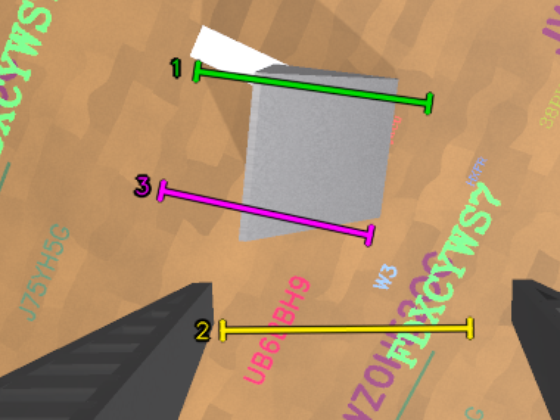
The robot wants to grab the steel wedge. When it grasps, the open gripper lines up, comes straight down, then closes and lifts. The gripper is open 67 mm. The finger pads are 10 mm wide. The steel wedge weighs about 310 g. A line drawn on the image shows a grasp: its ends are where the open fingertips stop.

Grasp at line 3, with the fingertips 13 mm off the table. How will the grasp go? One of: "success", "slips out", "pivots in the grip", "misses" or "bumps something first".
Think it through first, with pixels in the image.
Open fingertips: (161, 190) and (369, 235)
Way in: clear.
The fingers overlap it by 24 mm from their tips.
Width at the pads: 28 mm
Once gripped, the pads press on it about 25° from head-on.
Weight: about 310 g
Center of mass: (307, 146), 23 mm horizontally from the middle of where it's gripped
That's more twist than the pads can resist.
Answer: pivots in the grip
